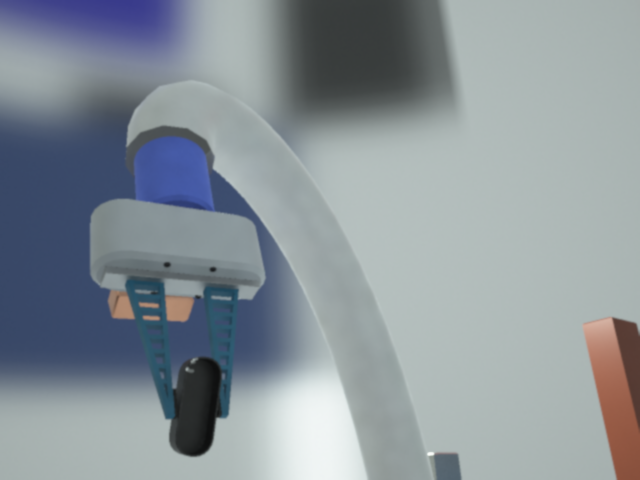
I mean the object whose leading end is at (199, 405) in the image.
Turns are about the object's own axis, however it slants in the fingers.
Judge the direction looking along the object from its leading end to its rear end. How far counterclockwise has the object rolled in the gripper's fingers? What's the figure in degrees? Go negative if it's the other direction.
-6
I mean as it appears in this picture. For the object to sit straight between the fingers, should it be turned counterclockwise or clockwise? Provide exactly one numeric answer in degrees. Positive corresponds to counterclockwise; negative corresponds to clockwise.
6
